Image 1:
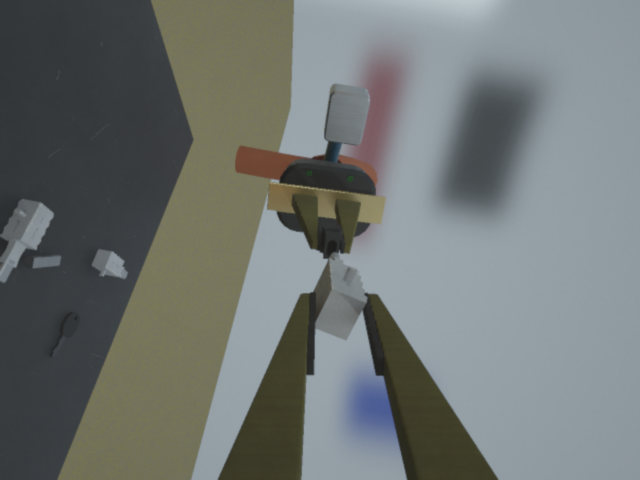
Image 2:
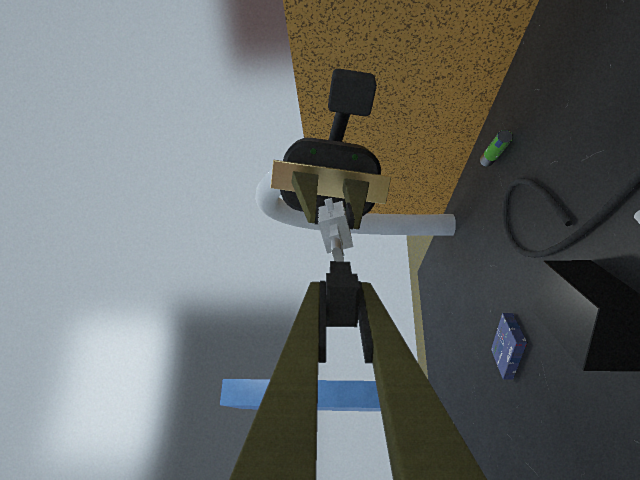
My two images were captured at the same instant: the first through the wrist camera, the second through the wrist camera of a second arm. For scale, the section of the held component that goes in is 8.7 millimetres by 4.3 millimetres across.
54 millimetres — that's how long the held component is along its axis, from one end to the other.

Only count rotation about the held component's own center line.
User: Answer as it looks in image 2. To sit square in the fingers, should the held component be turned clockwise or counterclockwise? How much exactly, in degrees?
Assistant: clockwise, 23.5°
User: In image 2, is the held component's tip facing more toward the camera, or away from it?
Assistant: toward
